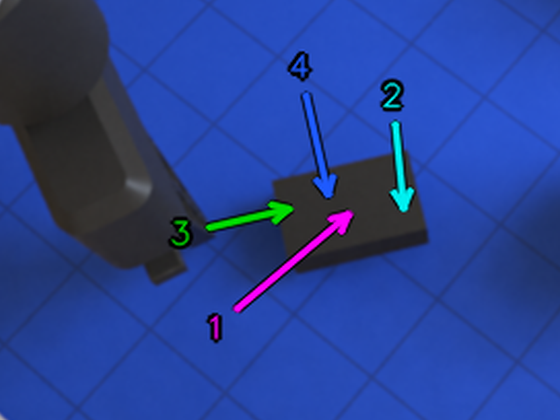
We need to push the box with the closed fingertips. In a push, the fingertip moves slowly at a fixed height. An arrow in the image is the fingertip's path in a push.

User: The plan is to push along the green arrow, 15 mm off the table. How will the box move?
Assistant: It slides along with almost no turn.
